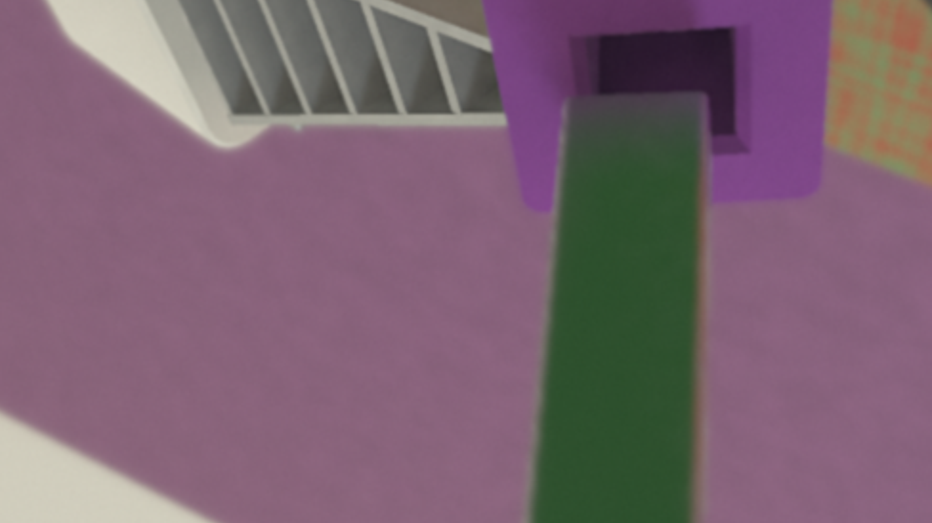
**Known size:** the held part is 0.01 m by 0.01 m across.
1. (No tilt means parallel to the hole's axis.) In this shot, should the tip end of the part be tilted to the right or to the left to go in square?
It should be tilted to the left.
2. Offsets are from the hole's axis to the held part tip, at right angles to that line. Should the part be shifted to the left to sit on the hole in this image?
No
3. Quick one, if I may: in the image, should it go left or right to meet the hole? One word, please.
right
